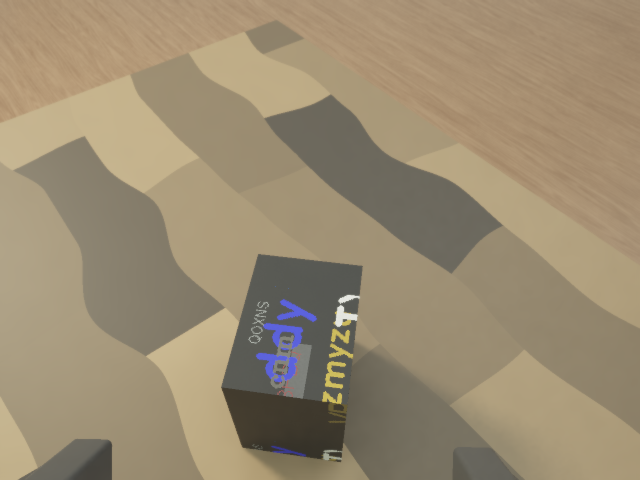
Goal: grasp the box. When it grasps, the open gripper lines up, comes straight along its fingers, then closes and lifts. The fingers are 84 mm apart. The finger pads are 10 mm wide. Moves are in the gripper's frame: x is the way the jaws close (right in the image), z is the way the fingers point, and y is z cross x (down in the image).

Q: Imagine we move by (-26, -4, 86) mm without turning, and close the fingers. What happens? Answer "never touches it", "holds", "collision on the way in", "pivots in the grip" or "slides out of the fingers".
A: collision on the way in
